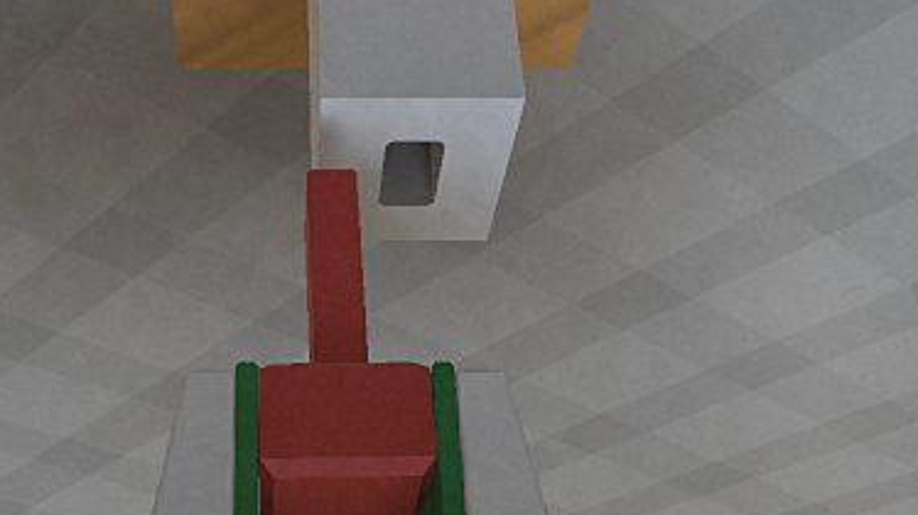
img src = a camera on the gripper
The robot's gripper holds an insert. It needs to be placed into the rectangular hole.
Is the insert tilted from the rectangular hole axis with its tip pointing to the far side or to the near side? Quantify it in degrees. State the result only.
2 degrees to the far side
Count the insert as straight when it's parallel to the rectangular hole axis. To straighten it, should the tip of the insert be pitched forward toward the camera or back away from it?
The tip should be pitched forward toward the camera.
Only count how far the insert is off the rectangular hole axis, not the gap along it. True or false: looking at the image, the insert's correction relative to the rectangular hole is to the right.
True
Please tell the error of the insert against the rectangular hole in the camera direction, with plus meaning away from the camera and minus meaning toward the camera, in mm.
-7.1 mm
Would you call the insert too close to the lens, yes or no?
Yes
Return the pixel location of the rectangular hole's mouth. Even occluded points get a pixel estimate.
(410, 174)
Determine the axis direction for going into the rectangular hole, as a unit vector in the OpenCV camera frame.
[0.00, -0.87, 0.49]
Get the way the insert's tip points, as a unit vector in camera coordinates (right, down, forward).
[-0.01, -0.86, 0.52]
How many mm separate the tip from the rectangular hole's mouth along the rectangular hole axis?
6.9 mm
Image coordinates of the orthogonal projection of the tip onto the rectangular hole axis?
(414, 239)
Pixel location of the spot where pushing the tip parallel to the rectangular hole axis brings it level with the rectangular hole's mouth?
(327, 131)
